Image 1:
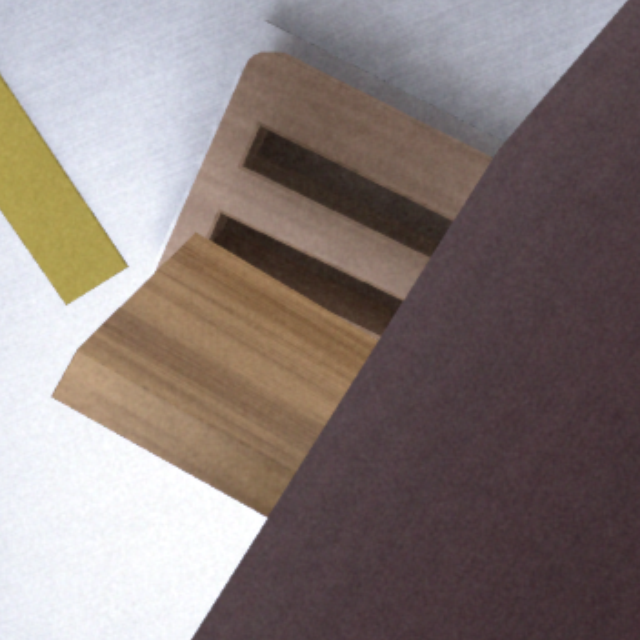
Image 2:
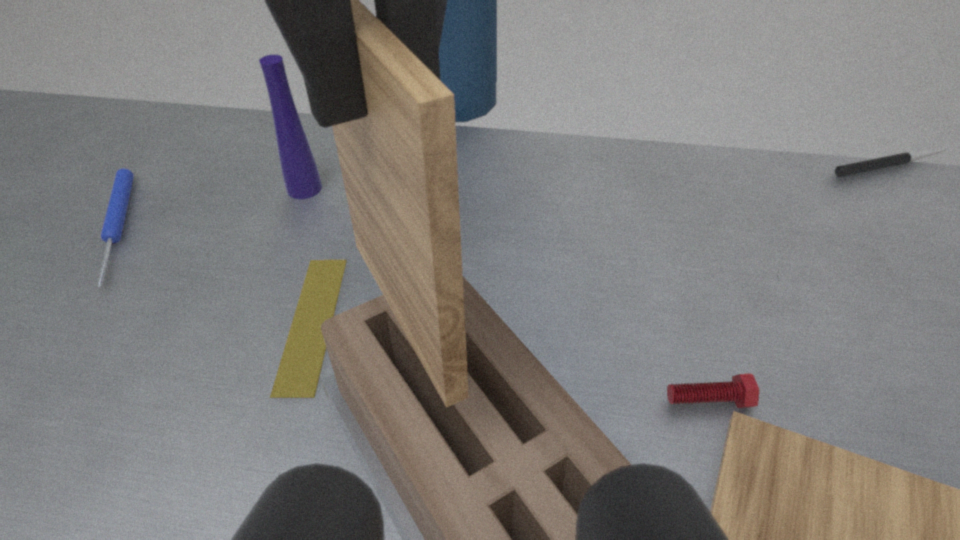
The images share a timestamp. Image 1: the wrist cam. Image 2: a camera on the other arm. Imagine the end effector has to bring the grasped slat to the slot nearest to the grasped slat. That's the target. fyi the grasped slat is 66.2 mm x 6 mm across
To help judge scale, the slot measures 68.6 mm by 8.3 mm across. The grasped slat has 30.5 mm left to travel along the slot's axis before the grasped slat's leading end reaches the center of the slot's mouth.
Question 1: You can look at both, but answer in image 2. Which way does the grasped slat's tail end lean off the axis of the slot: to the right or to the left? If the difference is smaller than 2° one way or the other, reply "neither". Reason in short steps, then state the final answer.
Leading end at [406, 314]
50 mm back along its center line: [384, 163]
If it were straight, that would be at [384, 163]
The difference has a component of 0.2 px to the right
At about 4.52 px/mm, that's 0.2 / 4.52 = 0.0 mm
Its tail end leans asin(0.0 / 50) = 0° that way
=> neither
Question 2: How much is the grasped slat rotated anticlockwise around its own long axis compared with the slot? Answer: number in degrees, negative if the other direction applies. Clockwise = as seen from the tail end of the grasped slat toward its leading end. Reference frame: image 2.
-5
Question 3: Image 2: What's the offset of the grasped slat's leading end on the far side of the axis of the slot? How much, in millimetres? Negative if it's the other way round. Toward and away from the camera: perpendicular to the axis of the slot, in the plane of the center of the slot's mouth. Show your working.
Leading end at [406, 314], slot at [422, 382]
Gap along the axis ≈ 30.5 mm
Pushed straight in, it lands at [415, 379]
Its miss has a component of 3.9 px further from the camera
Scale that way ≈ 2.61 px/mm
Offset = 3.9 / 2.61 = 1.5 mm
=> 1.5
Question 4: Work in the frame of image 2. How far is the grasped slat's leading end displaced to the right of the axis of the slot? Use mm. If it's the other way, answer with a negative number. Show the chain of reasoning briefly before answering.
Leading end at [406, 314], slot at [422, 382]
Gap along the axis ≈ 30.5 mm
Pushed straight in, it lands at [415, 379]
Its miss has a component of 6.3 px to the left
Scale that way ≈ 3.23 px/mm
Offset = 6.3 / 3.23 = 2.0 mm
=> -2.0
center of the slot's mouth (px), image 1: [371, 309]
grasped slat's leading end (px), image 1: [356, 347]
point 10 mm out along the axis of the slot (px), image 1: [371, 320]
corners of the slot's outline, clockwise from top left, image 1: [220, 213], [535, 365], [515, 401], [203, 252]
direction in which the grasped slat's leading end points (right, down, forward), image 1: [0.00, -0.28, 0.96]
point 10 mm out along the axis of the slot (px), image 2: [419, 362]
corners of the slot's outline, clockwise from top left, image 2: [363, 319], [385, 309], [494, 460], [469, 475]
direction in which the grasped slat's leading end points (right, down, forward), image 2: [0.02, 0.72, 0.69]
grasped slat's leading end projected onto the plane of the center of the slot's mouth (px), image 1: [359, 310]
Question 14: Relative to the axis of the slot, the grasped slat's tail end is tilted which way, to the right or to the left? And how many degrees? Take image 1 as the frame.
0°
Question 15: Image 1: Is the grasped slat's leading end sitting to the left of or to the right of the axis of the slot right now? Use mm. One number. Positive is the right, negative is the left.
-2.5
